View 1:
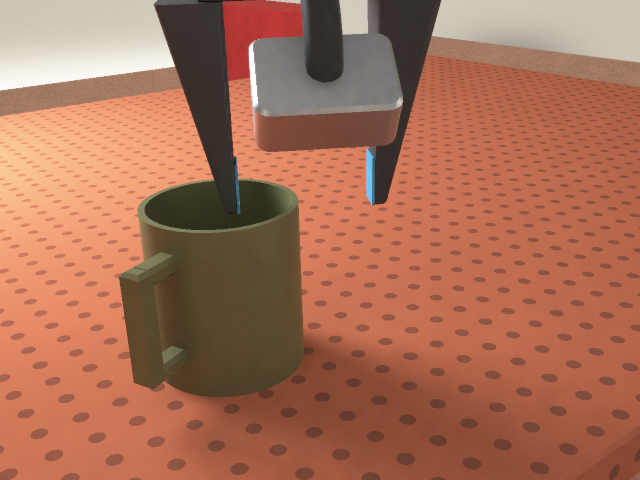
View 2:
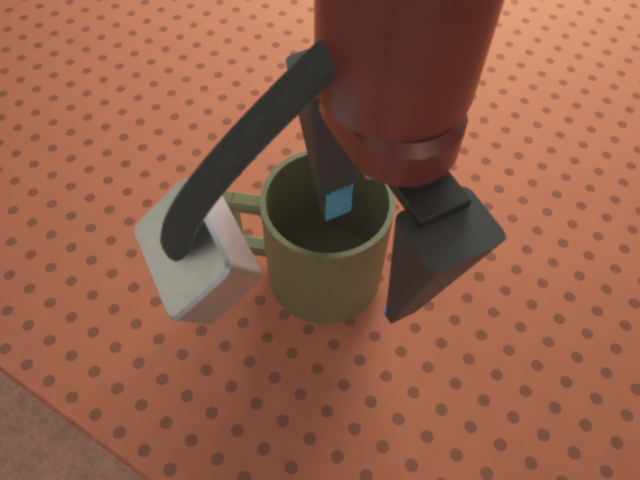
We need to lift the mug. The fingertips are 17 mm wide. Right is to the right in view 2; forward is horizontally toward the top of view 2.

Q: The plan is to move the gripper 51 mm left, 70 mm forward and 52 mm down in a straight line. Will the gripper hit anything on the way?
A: Yes.
